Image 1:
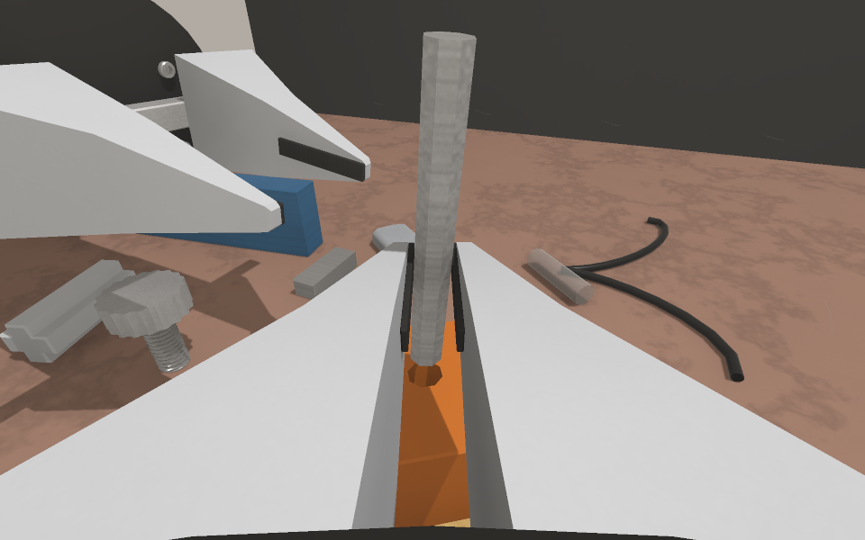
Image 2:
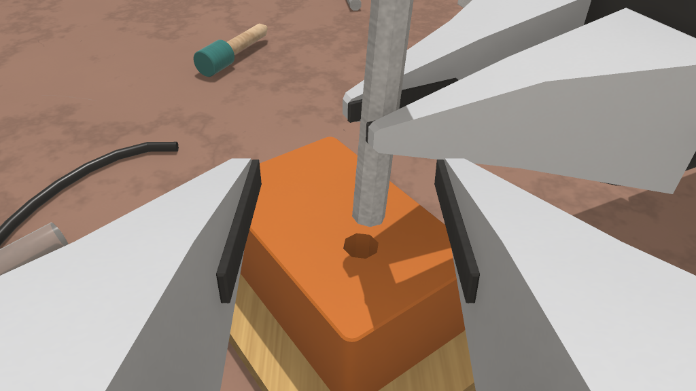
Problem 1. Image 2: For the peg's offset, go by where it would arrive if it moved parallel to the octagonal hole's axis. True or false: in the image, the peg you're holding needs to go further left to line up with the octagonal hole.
True
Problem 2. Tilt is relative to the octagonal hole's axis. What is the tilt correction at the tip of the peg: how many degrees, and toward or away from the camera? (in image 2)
5° away from the camera
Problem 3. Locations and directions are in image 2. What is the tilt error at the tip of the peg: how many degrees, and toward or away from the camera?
5° toward the camera
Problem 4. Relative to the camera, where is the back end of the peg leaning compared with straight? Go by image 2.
Away from the camera
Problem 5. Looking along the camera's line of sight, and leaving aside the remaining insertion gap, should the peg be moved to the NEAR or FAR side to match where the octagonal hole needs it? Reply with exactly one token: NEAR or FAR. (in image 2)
NEAR
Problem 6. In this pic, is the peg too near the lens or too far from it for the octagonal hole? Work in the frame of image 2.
Too far
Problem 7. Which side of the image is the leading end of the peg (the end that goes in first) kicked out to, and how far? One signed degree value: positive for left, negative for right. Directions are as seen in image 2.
3°
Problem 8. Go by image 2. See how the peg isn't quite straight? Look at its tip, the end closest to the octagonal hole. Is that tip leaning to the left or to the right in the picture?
Left
